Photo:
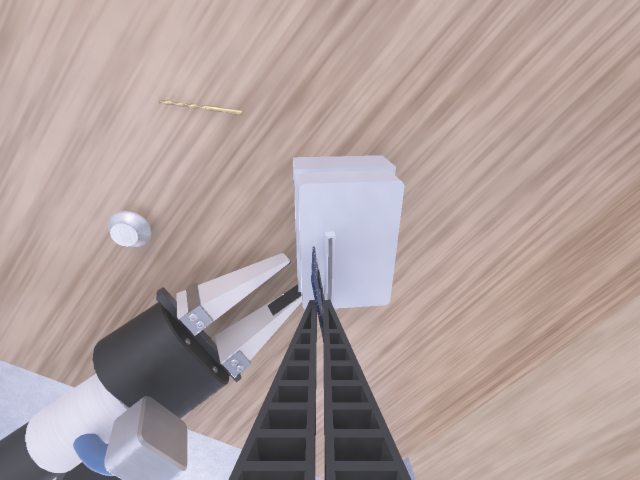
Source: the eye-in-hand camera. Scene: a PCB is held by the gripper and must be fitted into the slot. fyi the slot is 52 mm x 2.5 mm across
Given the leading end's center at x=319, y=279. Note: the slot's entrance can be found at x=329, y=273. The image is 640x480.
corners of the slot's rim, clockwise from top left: x=328, y=238, x=332, y=238, x=331, y=304, x=327, y=304
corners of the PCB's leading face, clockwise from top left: x=312, y=247, x=315, y=247, x=326, y=308, x=324, y=309
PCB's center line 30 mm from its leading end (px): x=319, y=308
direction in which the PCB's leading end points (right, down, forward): [0.00, -0.46, 0.89]
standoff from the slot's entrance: 1 mm
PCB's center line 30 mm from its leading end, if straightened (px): x=324, y=308
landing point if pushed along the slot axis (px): x=319, y=279
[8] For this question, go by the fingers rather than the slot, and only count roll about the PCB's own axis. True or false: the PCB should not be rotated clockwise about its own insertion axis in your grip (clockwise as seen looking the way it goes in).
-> False
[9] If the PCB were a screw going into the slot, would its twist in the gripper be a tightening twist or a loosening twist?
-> It would be a loosening twist of 9 degrees.
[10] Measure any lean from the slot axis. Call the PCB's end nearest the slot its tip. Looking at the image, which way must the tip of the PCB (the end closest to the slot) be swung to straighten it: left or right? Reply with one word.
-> left
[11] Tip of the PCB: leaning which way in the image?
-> Right
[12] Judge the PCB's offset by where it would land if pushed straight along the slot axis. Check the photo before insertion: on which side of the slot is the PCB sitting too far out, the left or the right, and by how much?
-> The left, 7 mm
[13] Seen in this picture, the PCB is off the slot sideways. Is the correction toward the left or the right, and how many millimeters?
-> Toward the right, 7 mm
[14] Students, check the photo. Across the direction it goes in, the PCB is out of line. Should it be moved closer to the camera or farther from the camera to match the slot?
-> Closer
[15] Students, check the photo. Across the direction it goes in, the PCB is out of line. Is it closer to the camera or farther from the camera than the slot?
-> Farther
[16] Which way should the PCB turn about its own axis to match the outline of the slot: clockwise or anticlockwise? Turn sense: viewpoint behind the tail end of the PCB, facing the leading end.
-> clockwise
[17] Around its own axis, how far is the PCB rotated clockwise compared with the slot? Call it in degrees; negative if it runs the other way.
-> -9
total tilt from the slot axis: 6°
